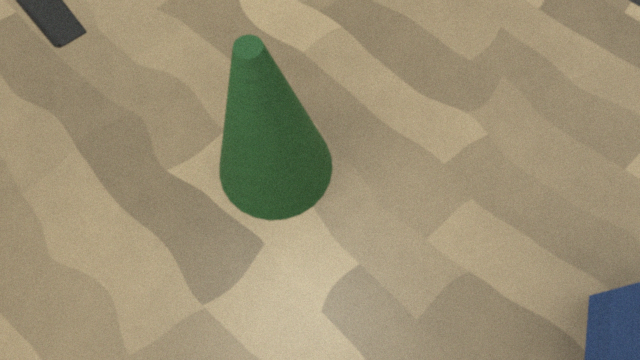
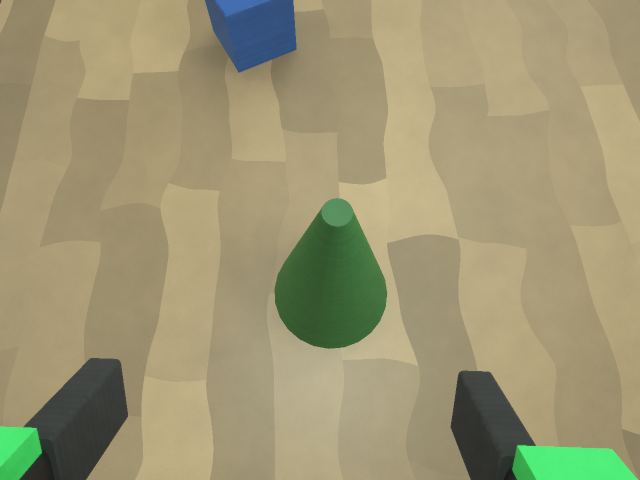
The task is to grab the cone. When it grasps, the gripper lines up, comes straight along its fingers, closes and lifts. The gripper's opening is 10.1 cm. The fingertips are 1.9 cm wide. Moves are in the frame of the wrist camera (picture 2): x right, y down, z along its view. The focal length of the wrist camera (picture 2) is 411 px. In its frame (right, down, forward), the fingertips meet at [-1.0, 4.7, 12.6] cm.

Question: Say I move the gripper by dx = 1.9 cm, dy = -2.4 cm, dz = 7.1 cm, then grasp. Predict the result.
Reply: It's held firmly, and lifts cleanly.

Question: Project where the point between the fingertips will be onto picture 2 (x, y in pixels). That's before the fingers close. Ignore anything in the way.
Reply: [339, 289]

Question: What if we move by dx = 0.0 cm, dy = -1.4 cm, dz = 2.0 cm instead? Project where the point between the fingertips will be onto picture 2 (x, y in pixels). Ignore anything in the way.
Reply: [293, 334]

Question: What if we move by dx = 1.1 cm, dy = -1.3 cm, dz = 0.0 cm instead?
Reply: [324, 353]

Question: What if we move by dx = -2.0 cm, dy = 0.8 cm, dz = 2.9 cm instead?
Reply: [242, 385]

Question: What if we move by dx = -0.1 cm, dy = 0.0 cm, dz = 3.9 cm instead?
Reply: [294, 358]

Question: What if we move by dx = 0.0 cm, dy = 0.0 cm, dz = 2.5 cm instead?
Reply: [293, 369]

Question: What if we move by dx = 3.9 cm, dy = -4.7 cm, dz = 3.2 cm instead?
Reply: [395, 241]

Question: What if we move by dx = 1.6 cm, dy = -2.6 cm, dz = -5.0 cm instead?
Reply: [356, 358]
